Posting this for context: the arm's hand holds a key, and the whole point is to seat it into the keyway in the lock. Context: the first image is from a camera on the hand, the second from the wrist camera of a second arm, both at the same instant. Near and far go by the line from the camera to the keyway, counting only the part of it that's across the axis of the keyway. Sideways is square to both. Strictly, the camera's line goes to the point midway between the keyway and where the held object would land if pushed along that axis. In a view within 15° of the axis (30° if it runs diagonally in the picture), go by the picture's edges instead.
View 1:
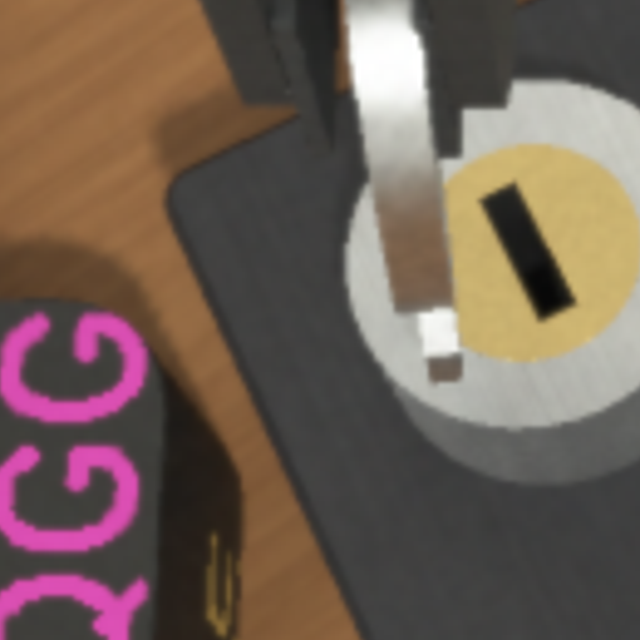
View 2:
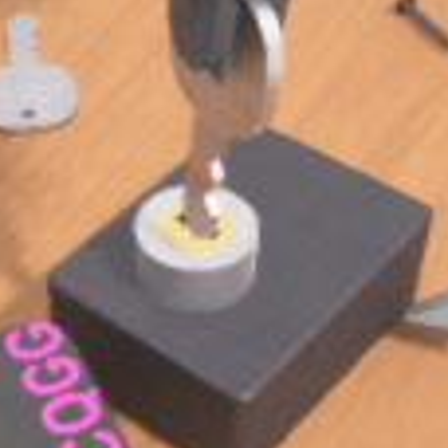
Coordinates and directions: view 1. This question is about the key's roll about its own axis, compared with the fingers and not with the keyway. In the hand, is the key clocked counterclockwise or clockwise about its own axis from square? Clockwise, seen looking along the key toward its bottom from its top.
counterclockwise
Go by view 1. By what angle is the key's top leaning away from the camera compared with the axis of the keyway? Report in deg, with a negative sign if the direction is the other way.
0
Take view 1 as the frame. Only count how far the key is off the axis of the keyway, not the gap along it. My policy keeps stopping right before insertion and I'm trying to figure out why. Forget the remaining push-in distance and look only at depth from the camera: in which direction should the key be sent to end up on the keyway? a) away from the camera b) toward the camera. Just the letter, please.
a
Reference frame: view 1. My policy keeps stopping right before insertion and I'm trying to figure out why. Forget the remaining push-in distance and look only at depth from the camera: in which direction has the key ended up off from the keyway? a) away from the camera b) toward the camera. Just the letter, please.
b
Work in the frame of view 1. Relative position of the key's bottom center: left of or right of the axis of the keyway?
left
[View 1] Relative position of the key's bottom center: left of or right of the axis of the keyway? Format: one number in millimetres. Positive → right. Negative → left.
-7
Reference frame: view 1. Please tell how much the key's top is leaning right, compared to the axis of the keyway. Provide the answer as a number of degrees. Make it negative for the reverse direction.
7
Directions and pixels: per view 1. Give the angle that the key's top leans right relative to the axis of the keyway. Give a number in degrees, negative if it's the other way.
7
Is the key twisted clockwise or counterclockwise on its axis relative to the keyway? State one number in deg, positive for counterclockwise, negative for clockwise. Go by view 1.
-18
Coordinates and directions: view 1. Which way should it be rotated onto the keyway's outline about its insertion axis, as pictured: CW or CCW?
CCW
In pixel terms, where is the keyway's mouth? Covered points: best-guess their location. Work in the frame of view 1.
x=527, y=251
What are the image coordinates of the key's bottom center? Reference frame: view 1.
x=443, y=340
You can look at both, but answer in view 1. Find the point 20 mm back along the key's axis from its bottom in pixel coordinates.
x=418, y=194
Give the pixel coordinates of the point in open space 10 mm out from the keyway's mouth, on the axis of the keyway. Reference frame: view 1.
x=503, y=189
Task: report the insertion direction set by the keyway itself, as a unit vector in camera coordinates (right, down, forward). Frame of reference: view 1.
[0.12, 0.25, 0.96]
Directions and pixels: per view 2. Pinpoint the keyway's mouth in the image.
x=196, y=226
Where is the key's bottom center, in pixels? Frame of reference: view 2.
x=198, y=234
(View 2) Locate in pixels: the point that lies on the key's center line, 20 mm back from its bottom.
x=210, y=146
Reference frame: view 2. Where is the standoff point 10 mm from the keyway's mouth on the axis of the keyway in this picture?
x=198, y=188
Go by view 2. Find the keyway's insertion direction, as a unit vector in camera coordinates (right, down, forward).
[0.05, 0.70, 0.71]
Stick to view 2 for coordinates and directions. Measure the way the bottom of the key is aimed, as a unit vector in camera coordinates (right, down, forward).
[-0.03, 0.76, 0.65]
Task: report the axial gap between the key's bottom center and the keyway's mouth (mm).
7
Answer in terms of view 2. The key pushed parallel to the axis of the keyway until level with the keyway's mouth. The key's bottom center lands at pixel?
x=197, y=260
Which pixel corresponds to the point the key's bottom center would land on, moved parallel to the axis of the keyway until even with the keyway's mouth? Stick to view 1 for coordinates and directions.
x=462, y=378
